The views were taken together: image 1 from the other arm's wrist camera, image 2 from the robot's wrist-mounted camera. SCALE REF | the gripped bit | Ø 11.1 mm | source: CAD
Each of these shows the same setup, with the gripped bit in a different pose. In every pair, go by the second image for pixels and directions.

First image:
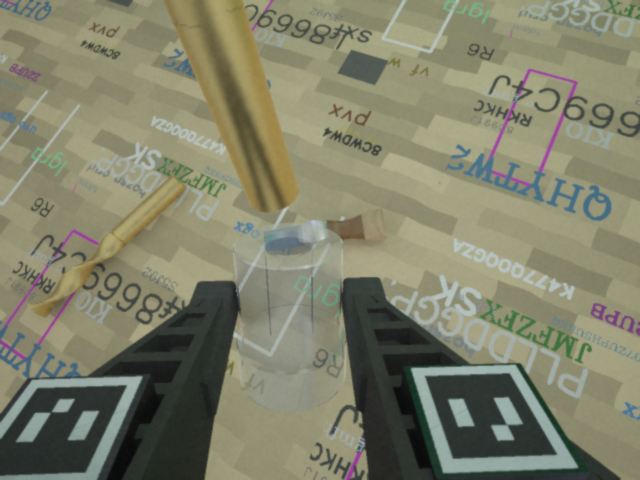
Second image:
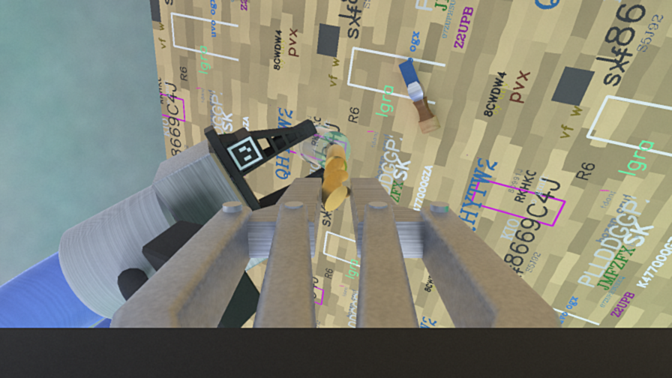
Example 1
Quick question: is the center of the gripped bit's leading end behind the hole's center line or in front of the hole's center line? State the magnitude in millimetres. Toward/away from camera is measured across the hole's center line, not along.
3.5 mm in front
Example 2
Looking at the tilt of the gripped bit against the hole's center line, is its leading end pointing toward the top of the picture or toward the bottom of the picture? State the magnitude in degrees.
8° up
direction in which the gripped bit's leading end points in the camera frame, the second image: [0.00, -0.25, 0.97]

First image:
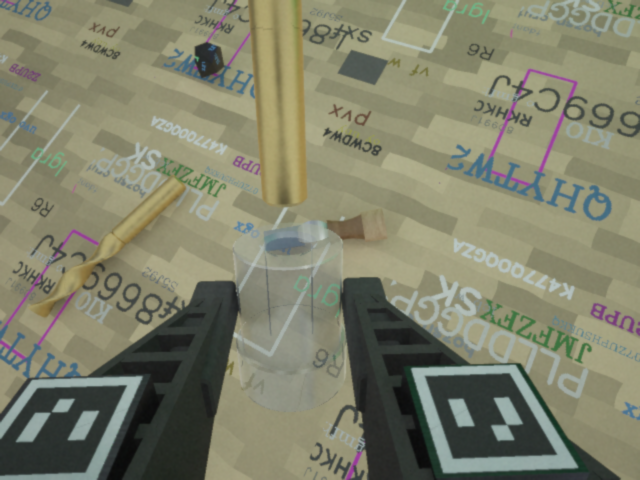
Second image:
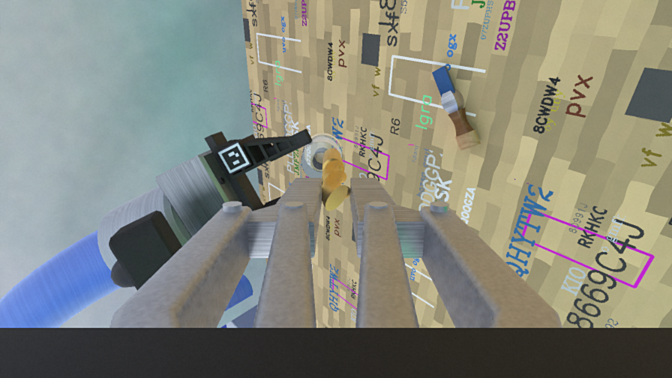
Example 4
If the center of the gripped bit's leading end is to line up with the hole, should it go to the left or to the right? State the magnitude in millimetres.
7.1 mm left
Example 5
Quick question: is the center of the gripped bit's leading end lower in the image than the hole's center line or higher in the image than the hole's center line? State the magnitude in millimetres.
4.3 mm higher
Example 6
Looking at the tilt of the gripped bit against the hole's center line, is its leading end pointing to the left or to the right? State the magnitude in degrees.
2° left
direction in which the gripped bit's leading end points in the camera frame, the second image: [-0.03, -0.23, 0.97]

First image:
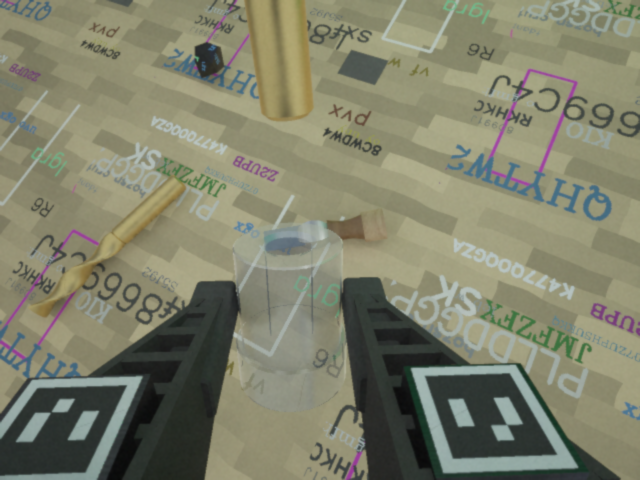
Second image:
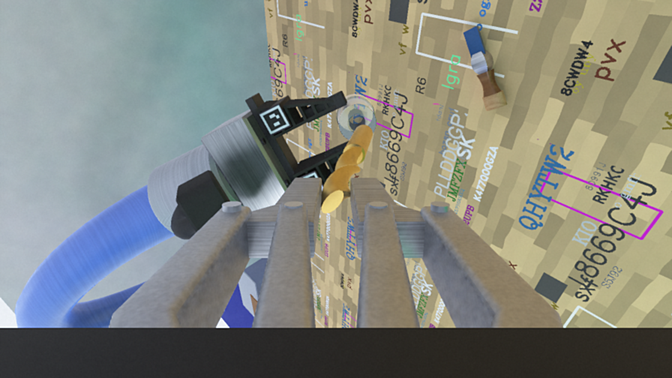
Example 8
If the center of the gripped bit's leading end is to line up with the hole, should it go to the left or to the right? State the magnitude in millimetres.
2.1 mm left
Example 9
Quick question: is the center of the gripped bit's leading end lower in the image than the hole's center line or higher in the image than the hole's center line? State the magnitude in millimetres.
0.0 mm
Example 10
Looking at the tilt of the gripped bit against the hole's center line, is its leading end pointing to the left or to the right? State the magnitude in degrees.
10° right
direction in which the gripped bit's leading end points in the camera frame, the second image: [0.18, -0.38, 0.91]

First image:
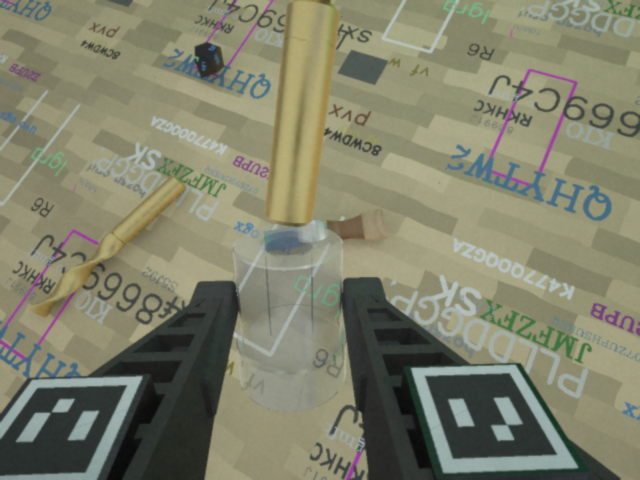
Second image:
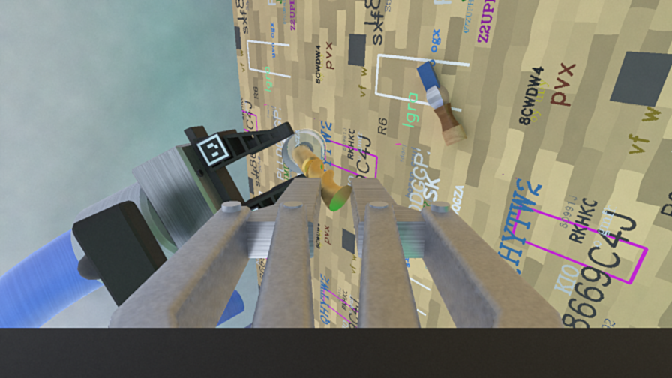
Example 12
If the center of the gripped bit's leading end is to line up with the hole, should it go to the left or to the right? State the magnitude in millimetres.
0.0 mm
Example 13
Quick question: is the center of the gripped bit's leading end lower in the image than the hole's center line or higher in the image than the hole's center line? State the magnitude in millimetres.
0.1 mm lower
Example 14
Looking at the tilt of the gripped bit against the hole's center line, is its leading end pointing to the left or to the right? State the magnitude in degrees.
13° left
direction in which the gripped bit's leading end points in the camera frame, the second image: [-0.22, -0.24, 0.94]

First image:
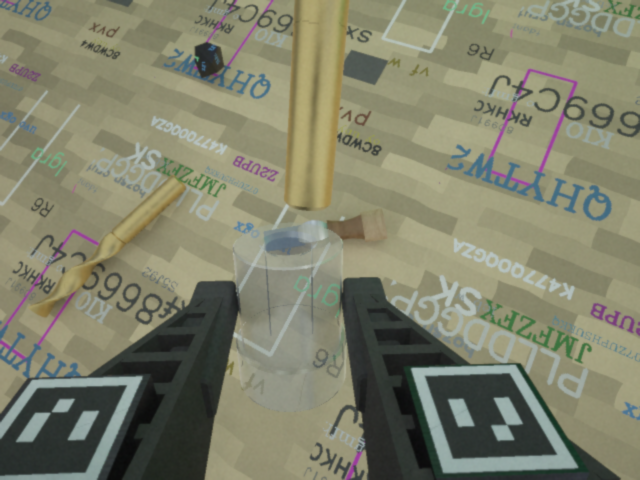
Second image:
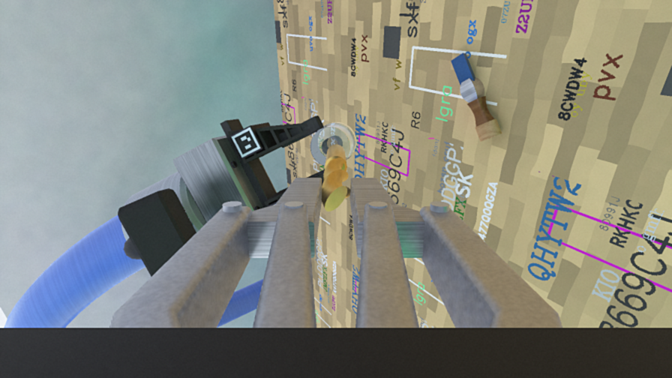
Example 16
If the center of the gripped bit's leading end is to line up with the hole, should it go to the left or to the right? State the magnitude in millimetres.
4.8 mm left
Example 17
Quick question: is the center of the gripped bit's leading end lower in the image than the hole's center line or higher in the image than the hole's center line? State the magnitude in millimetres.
2.8 mm lower
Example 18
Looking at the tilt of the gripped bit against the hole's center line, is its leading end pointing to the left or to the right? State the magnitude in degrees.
7° left
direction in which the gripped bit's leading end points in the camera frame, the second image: [0.00, -0.25, 0.97]

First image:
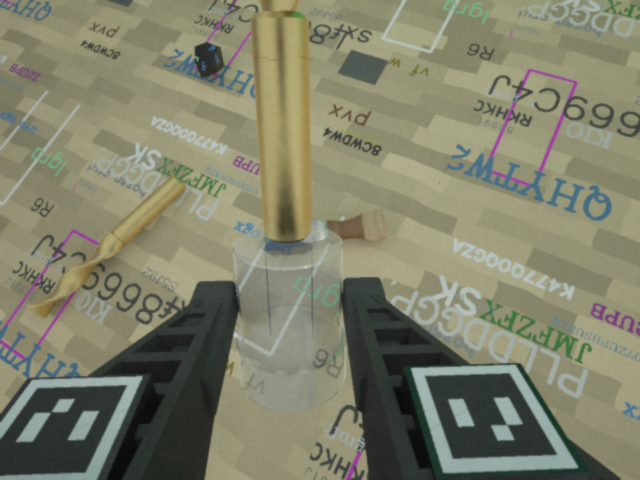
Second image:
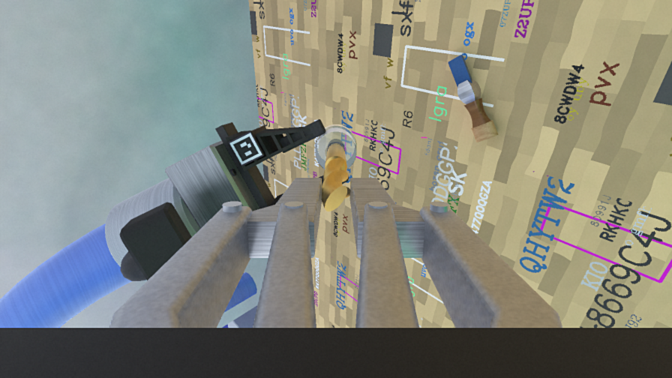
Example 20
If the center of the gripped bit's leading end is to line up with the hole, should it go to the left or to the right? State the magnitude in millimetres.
0.0 mm
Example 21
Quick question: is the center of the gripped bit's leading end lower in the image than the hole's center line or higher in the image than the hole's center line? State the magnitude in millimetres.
0.0 mm
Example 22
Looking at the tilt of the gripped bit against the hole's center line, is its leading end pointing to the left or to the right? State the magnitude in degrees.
0°
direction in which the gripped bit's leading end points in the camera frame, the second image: [0.00, -0.25, 0.97]
